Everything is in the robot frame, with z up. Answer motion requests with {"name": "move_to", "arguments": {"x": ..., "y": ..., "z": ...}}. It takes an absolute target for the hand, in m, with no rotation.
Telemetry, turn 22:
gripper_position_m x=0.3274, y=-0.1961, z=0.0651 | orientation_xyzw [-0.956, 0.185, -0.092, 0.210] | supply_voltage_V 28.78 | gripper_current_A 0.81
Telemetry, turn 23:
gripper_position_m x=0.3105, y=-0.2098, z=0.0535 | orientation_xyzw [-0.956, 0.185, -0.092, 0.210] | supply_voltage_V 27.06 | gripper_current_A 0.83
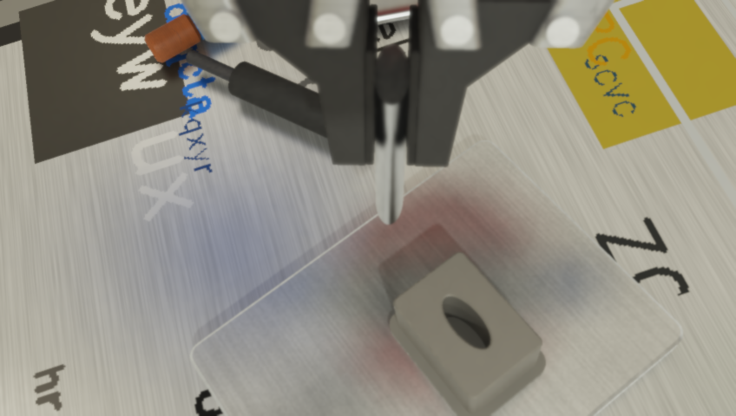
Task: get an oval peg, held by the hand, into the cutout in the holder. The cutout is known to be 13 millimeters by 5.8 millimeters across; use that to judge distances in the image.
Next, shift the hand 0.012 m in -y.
{"name": "move_to", "arguments": {"x": 0.3105, "y": -0.2218, "z": 0.0535}}
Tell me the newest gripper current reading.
0.83 A
